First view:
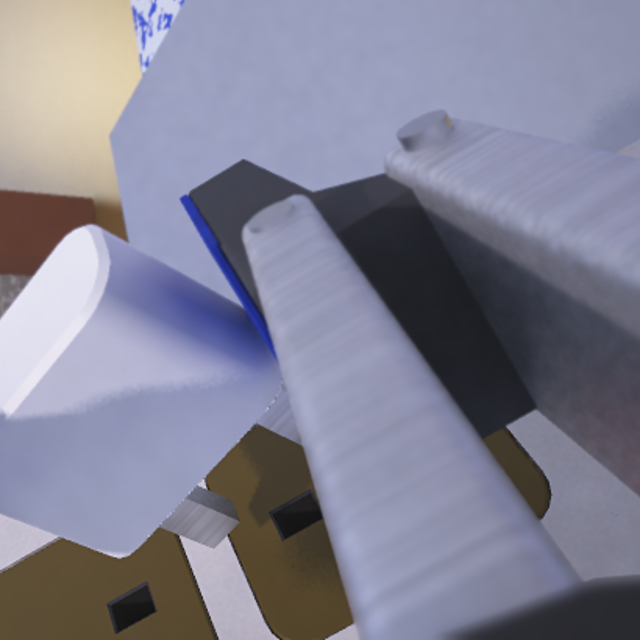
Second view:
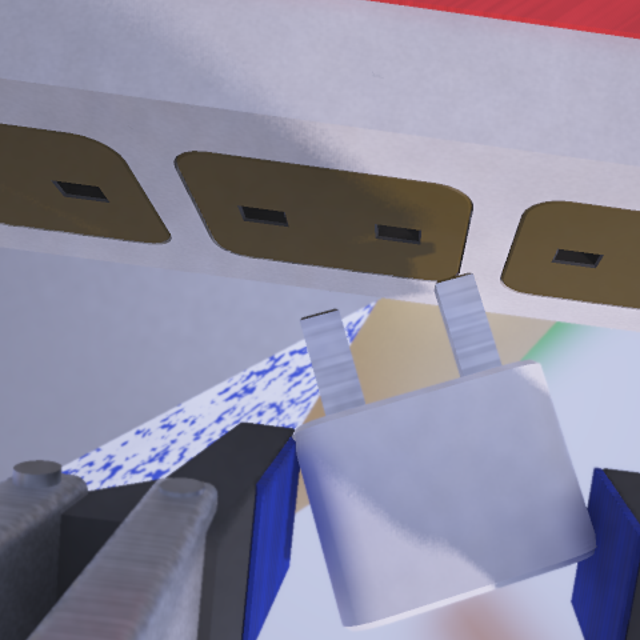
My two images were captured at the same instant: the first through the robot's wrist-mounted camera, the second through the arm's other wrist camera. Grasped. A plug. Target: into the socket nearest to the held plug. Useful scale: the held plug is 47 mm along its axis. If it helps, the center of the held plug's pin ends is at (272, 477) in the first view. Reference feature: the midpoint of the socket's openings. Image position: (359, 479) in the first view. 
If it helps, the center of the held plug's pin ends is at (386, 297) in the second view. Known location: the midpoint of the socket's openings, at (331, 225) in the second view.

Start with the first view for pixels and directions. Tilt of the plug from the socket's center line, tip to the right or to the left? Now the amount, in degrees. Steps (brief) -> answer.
Tip at (272, 477)
30 mm back along its center line: (111, 402)
If it were straight, that would be at (190, 364)
The difference has a component of 90.0 px to the left
At about 7.63 px/mm, that's 90.0 / 7.63 = 11.8 mm
Its back end leans asin(11.8 / 30) = 23° that way, so its tip points to the right
Answer: 23° right

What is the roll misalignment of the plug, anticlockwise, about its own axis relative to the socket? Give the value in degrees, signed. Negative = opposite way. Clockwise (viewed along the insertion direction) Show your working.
Across its tip, its midline runs from (212, 539) to (336, 410)
Matched to the socket, that would run from (212, 538) to (336, 411)
So it's rolled about 0°
Answer: 0

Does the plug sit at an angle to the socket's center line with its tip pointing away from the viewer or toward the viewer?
Toward

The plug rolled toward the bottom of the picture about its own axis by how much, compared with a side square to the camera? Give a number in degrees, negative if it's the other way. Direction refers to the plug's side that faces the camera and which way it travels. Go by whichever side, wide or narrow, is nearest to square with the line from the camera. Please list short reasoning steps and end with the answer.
Across its tip, its midline runs from (212, 539) to (336, 410)
Square to the camera, that would run from (236, 571) to (306, 386)
So it's rolled about 32° toward the bottom of the picture
Answer: 32
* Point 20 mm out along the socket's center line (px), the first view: (317, 410)
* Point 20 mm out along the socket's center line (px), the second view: (310, 340)
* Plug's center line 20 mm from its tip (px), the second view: (422, 417)
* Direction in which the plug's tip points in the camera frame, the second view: [-0.29, -0.95, 0.15]
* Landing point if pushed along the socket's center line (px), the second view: (395, 235)
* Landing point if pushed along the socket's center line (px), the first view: (297, 511)

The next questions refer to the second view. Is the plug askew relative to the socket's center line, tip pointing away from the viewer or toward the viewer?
Toward

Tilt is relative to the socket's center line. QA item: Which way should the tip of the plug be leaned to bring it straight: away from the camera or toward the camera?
The tip should be leaned 5° away from the camera.
